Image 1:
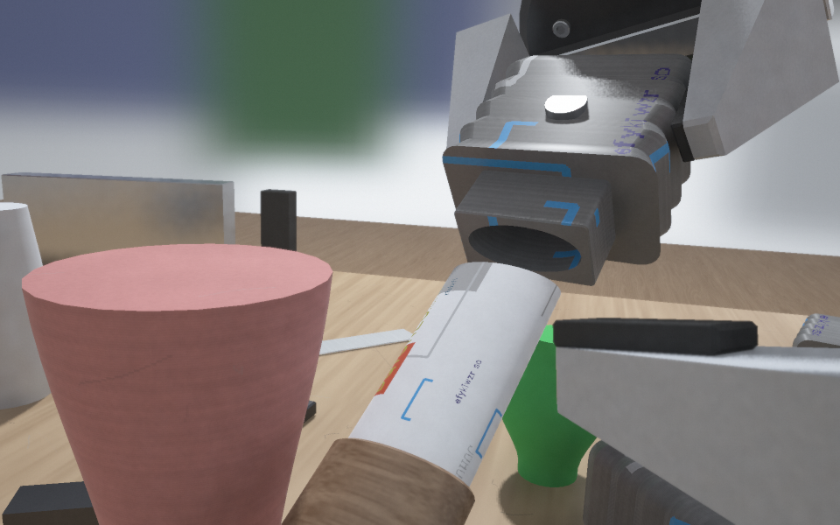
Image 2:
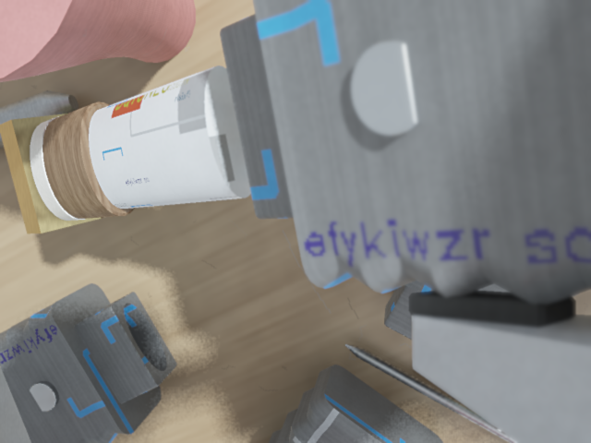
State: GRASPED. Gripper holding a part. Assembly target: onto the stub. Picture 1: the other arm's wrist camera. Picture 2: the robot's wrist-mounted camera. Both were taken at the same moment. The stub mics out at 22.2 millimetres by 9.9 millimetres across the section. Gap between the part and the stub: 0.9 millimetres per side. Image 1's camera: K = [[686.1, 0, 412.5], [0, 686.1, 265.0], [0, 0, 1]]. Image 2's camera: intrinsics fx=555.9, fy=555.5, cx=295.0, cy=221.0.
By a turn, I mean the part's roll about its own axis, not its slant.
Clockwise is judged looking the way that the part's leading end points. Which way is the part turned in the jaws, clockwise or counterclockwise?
Counterclockwise
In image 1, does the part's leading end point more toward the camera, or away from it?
Toward
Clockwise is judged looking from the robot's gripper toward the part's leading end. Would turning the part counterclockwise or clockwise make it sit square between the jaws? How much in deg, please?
Clockwise, 15.2 degrees
